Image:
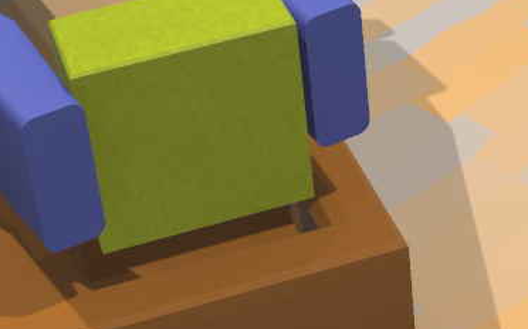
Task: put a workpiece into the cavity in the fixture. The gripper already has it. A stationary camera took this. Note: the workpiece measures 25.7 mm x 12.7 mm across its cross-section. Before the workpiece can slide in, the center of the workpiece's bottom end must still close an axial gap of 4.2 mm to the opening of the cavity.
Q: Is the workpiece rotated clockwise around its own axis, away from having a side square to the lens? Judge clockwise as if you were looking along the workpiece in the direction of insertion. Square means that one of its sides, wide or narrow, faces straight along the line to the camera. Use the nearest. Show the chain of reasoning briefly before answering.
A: Across its bottom, its midline runs from [91, 223] to [298, 169]
Square to the camera, that would run from [89, 212] to [302, 179]
So it's rolled about 10° counterclockwise
Answer: no
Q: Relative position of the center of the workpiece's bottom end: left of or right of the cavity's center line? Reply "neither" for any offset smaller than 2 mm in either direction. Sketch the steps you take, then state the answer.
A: Bottom at [196, 196], cavity at [190, 215]
Gap along the axis ≈ 4.2 mm
Pushed straight in, it lands at [200, 223]
Its miss has a component of 8.3 px right
Scale that way ≈ 8.27 px/mm
Offset = 8.3 / 8.27 = 1.0 mm
Answer: neither
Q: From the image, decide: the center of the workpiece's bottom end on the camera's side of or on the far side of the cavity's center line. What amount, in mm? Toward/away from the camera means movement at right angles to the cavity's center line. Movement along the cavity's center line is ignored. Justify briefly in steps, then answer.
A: Bottom at [196, 196], cavity at [190, 215]
Gap along the axis ≈ 4.2 mm
Pushed straight in, it lands at [200, 223]
Its miss has a component of 9.6 px towards the camera
Scale that way ≈ 5.15 px/mm
Offset = 9.6 / 5.15 = 1.9 mm
Answer: camera's side, 1.9 mm
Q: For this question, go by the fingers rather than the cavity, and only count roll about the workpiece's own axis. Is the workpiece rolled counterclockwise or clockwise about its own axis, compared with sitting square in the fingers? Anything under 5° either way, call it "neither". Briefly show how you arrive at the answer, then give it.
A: Across its bottom, its midline runs from [91, 223] to [298, 169]
Square in the fingers, that would run from [97, 234] to [291, 158]
So it's rolled about 10° clockwise
Answer: clockwise
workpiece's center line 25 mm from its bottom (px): [169, 20]
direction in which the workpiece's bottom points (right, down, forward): [0.10, 0.85, 0.51]
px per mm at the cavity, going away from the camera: 5.1
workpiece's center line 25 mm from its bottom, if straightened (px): [168, 19]
